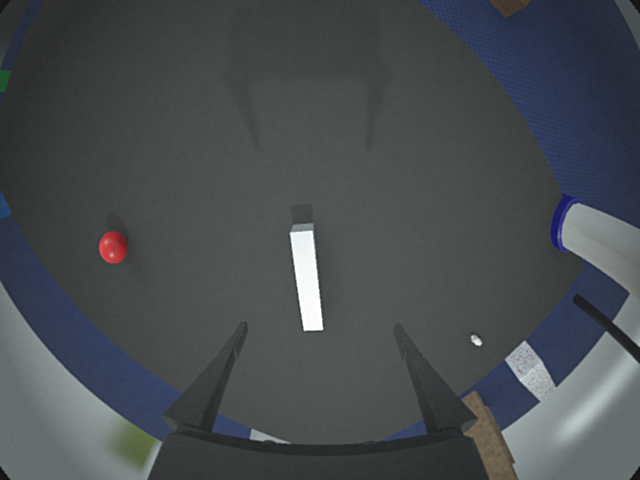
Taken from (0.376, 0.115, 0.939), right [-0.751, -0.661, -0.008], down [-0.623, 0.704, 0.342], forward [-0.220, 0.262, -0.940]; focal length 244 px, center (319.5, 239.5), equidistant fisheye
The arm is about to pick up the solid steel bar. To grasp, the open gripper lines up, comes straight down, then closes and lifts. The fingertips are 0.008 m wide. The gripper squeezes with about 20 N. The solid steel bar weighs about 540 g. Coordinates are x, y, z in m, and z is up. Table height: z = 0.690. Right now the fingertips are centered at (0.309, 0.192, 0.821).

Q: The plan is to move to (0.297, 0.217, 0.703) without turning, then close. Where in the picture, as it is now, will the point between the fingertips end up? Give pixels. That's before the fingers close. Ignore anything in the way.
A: (314, 277)

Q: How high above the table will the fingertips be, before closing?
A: 0.013 m

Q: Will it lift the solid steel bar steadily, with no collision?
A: Yes.
